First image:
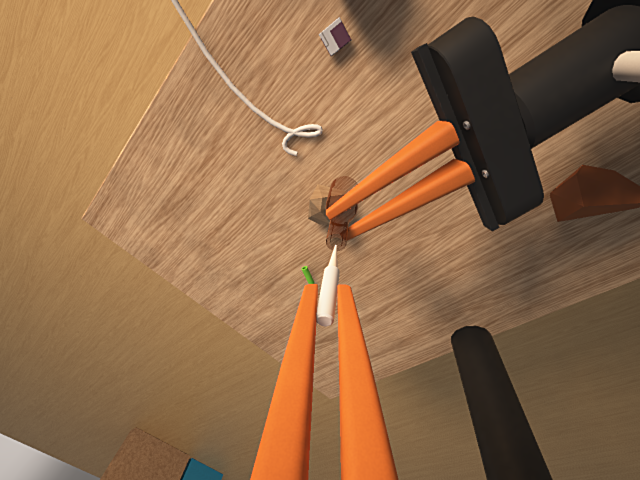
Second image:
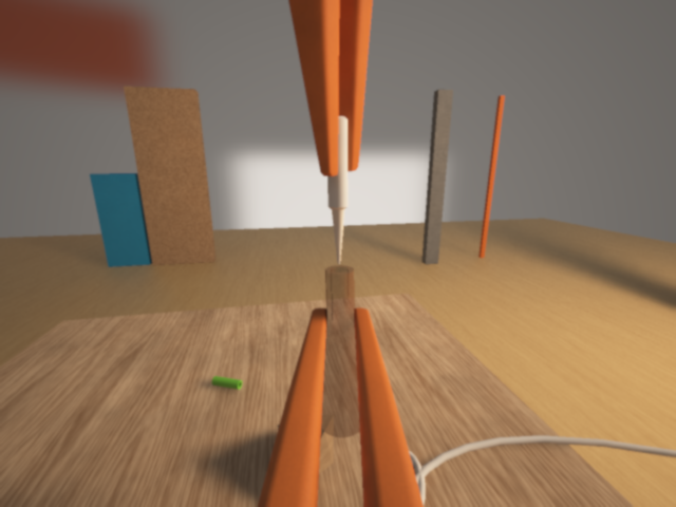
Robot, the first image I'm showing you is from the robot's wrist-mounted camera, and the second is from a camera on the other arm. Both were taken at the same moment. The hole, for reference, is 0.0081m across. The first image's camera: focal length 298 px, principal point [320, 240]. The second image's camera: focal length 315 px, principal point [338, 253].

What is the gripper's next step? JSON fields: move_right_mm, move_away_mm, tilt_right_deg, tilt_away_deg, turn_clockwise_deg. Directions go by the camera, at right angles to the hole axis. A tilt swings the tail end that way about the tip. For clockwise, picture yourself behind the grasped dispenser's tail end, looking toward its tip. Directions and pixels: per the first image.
{"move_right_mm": -0.3, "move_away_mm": -0.2, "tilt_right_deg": 0, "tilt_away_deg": 0, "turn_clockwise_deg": 0}
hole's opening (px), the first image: [336, 242]
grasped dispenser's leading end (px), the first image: [336, 245]
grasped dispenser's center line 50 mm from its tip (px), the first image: [327, 302]
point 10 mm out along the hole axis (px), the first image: [334, 251]
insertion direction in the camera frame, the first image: [0.13, -0.55, 0.83]
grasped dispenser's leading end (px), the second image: [338, 263]
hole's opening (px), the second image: [339, 269]
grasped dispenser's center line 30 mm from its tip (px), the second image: [337, 197]
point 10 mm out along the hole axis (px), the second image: [339, 248]
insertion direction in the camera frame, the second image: [0.02, 0.96, 0.27]
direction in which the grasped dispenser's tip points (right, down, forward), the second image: [0.02, 0.96, 0.27]
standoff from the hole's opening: 2.8 mm
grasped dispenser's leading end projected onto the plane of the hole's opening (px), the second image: [338, 269]
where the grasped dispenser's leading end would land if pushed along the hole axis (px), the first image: [336, 243]
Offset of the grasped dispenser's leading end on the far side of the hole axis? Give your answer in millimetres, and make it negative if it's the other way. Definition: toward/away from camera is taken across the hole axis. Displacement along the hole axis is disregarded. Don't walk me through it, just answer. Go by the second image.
-0.1
